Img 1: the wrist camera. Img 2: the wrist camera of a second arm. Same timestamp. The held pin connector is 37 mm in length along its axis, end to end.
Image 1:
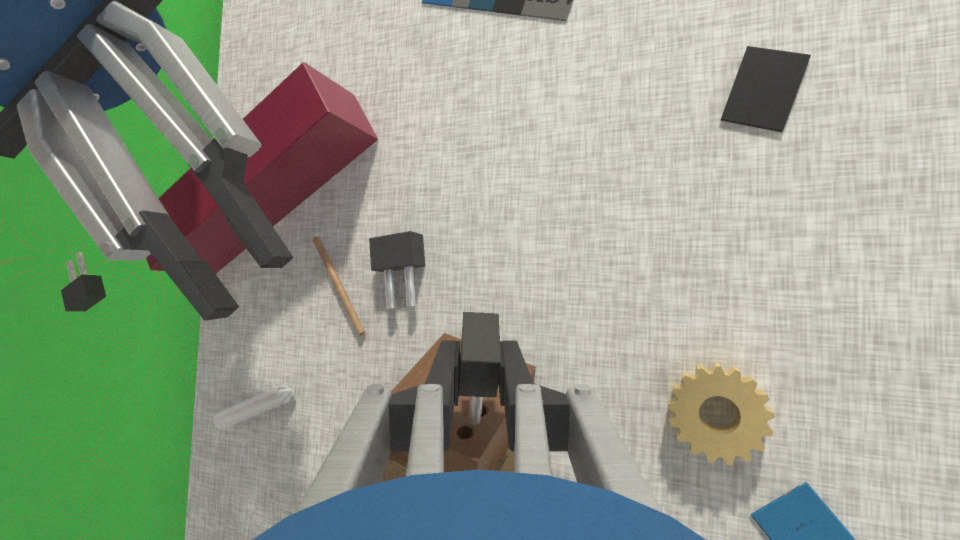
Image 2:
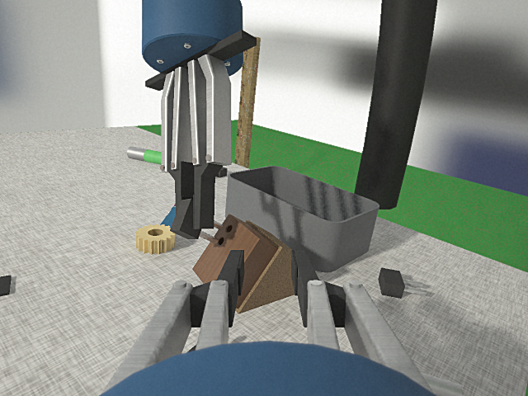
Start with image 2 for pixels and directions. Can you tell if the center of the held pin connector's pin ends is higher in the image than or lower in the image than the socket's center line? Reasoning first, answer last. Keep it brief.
Tip at x=218, y=234, socket at x=224, y=234
Gap along the axis ≈ 5.6 mm
Pushed straight in, it lands at x=223, y=236
Its miss has a component of 2.3 px down in the image
Scale that way ≈ 1.26 px/mm
Offset = 2.3 / 1.26 = 1.8 mm
So: lower

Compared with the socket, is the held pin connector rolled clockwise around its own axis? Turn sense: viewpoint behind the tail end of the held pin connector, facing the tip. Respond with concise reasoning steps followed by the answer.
Across its tip, its midline runs from x=215, y=243 to x=221, y=224
Matched to the socket, that would run from x=212, y=242 to x=224, y=225
So it's rolled about 28° counterclockwise
So: no

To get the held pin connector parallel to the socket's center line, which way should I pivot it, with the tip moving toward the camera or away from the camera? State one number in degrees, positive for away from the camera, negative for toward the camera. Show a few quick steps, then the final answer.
Tip at x=218, y=234
30 mm back along its center line: x=188, y=218
If it were straight, that would be at x=189, y=219
The difference has a component of 1.2 px away from the camera
At about 0.73 px/mm, that's 1.2 / 0.73 = 1.6 mm
Its tail end leans asin(1.6 / 30) = 3° that way, so its tip points toward the camera
So: 3

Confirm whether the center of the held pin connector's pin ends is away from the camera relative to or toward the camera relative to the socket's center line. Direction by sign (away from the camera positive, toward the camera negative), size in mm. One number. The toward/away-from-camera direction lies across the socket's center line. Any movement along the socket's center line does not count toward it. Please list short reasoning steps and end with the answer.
Image 2: tip at x=218, y=234, socket at x=224, y=234
Image 1: tip at x=474, y=407, socket at x=471, y=420
Let g be the gap along the axis, d the offset away from image 2's camera, and s the offset downward in image 2
s ≈ 1.8 mm
In image 2 it looks 4.6 mm out along the axis: 0.79 g + 0.62 d = 4.6
In image 1 it looks 0.9 mm across the axis (right is positive): 0.96 d + 0.29 s = 0.9
Solving: g = 5.5 mm, d = 0.4 mm
So: 0.4

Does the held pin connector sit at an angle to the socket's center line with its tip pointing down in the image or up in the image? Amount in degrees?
down, 1°
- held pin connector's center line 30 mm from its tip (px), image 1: x=479, y=351
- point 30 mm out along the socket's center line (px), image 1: x=472, y=363
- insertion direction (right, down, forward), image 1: [-0.02, 0.84, 0.55]
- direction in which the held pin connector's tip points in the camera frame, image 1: [-0.07, 0.82, 0.57]
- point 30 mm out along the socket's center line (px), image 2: x=196, y=220
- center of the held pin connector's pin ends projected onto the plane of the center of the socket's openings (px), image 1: x=474, y=416

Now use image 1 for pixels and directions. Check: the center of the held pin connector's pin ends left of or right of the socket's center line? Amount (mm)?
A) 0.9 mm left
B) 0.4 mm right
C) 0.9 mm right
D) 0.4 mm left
C

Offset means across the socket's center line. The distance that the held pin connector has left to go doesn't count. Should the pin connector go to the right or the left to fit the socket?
It should go to the left.

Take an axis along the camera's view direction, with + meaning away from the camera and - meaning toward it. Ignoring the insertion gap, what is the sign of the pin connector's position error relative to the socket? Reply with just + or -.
+
